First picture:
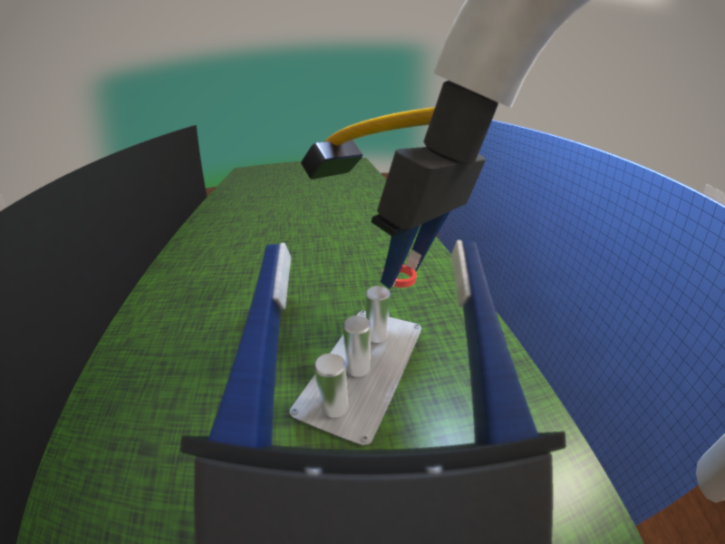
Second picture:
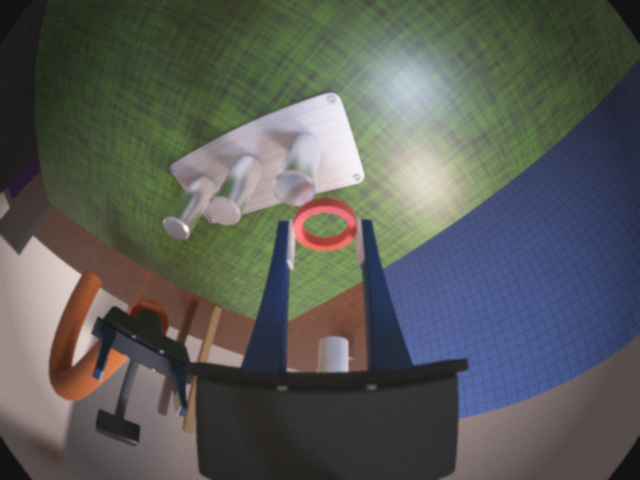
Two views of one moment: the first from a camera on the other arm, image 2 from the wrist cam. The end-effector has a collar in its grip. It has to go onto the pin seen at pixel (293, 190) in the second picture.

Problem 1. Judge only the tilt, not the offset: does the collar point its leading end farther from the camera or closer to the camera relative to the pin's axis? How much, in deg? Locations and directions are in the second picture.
2° closer
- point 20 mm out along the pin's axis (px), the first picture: (378, 274)
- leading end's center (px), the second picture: (325, 221)
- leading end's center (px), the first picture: (399, 278)
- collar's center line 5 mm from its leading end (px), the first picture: (399, 274)
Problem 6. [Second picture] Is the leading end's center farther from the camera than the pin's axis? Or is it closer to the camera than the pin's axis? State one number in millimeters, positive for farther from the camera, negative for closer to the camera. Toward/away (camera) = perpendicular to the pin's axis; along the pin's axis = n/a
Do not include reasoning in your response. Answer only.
8.5
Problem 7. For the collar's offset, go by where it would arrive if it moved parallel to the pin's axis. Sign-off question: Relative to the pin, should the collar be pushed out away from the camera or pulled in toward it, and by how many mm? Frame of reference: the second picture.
In toward the camera, 8.5 mm
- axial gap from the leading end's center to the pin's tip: 12.0 mm
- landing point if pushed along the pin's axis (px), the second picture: (326, 207)
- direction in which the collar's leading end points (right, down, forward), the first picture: [-0.06, 0.86, 0.50]
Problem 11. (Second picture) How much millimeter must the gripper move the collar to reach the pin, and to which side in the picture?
19.7 mm to the left
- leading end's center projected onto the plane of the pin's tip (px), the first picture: (398, 288)
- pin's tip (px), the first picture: (377, 292)
